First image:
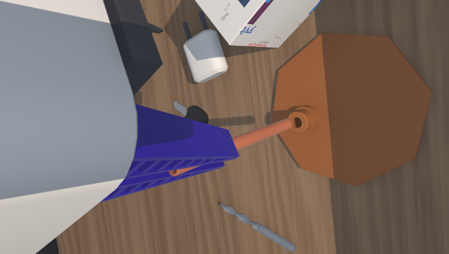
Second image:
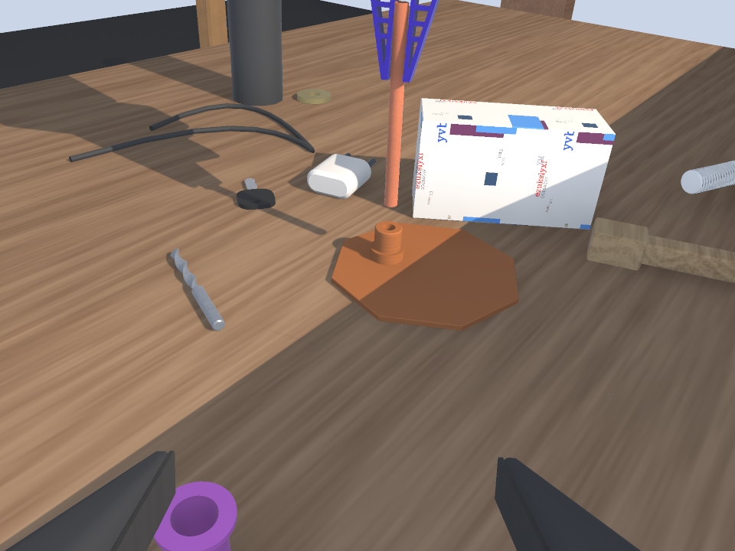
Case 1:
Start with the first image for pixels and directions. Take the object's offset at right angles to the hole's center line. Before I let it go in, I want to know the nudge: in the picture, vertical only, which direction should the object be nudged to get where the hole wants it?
Down
